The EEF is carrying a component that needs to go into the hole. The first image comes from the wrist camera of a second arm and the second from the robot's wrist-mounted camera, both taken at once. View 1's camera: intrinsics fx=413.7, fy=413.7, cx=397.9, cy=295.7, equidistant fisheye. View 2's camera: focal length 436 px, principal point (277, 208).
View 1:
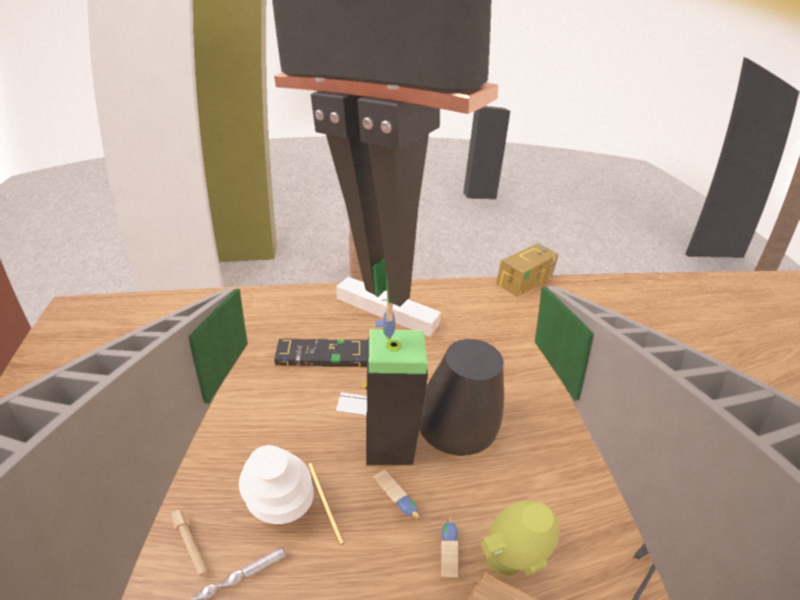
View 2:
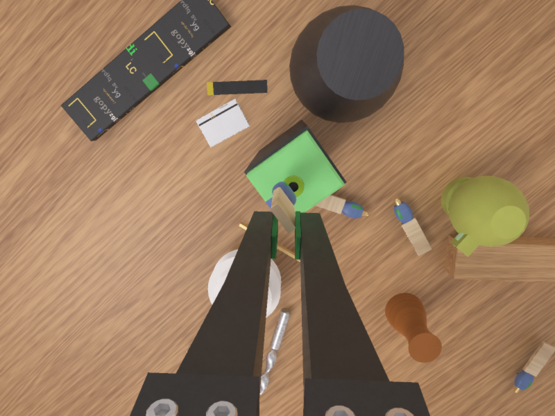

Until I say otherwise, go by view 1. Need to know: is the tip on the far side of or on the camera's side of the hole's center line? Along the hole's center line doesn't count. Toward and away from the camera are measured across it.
far side

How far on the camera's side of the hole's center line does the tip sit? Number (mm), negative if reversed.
-1.7
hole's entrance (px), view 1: (393, 344)
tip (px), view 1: (388, 338)
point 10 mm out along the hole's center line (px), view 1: (394, 331)
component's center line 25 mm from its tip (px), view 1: (389, 304)
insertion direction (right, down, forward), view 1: [-0.06, 0.81, 0.58]
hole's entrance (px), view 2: (293, 186)
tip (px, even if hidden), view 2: (284, 188)
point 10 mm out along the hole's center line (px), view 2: (293, 191)
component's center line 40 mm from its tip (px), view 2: (283, 215)
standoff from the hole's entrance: 2.8 mm
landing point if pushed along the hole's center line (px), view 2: (284, 187)
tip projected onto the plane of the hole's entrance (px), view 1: (388, 342)

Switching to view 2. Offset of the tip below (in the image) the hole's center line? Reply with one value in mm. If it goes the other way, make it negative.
0.3
